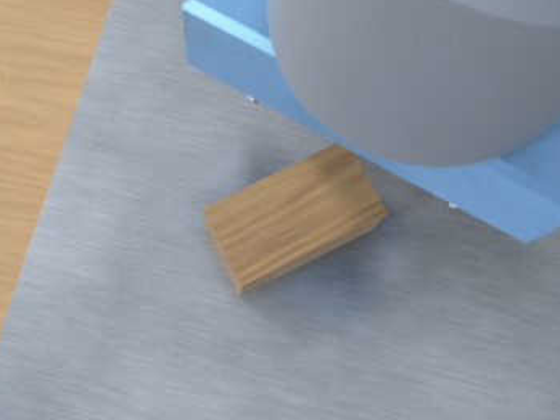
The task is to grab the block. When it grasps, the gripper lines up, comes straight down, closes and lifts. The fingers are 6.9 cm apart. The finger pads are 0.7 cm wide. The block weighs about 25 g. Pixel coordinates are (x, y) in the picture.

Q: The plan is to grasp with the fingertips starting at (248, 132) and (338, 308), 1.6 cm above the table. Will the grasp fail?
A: No
